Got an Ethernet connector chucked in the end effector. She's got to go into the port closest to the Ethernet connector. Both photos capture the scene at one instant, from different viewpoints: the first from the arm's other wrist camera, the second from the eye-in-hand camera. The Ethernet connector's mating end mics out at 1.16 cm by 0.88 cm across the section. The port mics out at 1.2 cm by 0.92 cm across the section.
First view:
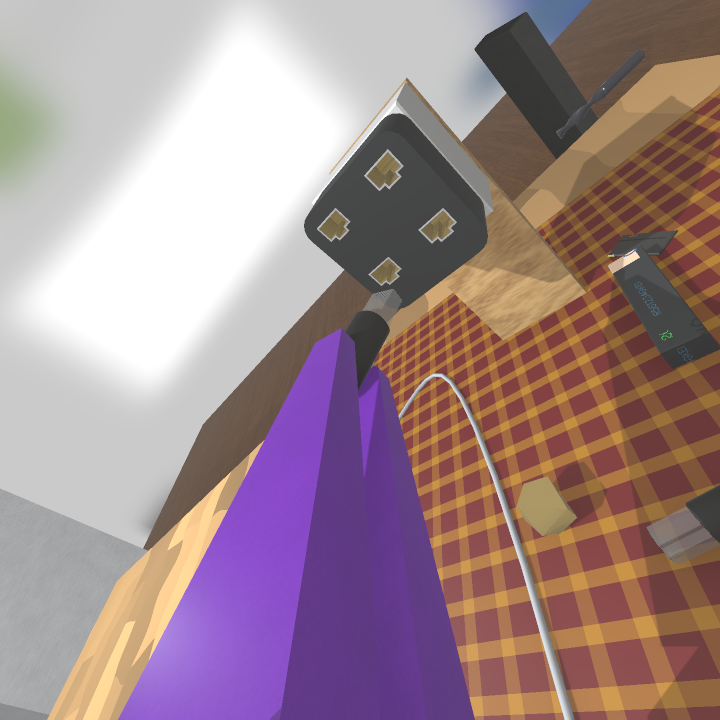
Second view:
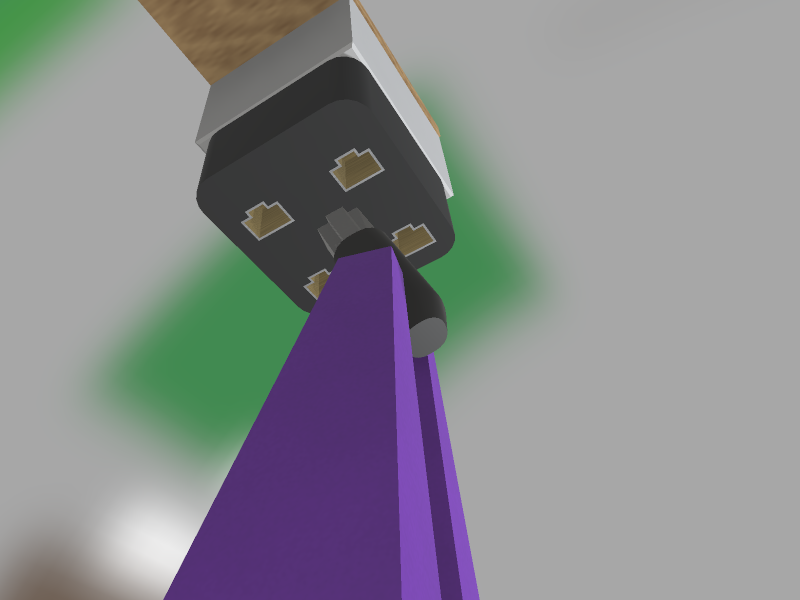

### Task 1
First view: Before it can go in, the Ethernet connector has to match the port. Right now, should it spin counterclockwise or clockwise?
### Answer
counterclockwise

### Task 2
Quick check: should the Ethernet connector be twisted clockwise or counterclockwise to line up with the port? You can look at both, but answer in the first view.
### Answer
counterclockwise

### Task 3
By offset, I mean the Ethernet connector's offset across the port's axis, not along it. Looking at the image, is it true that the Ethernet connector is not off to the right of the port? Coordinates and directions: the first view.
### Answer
No

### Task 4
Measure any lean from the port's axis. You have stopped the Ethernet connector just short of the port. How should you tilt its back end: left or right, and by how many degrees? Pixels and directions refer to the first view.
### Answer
Right, 14°

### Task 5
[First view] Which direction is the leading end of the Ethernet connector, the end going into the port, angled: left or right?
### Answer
right

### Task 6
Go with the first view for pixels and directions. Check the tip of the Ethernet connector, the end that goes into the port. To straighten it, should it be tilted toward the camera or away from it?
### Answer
Away from it

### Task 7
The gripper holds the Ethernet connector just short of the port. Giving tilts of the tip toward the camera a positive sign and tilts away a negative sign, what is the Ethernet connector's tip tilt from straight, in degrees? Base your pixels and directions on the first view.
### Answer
+16°

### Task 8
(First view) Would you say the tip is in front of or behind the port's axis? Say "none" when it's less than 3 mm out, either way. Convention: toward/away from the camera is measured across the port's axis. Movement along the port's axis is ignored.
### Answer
in front
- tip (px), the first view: [387, 296]
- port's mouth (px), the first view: [384, 271]
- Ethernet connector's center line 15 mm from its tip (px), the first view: [372, 323]
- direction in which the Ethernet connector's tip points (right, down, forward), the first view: [0.43, -0.76, 0.48]
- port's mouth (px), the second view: [356, 170]
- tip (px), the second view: [341, 227]
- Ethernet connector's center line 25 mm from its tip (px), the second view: [378, 275]
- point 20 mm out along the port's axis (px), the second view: [359, 211]
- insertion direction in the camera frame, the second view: [-0.08, -0.68, 0.73]
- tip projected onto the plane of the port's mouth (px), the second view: [340, 176]
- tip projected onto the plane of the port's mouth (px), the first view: [394, 266]
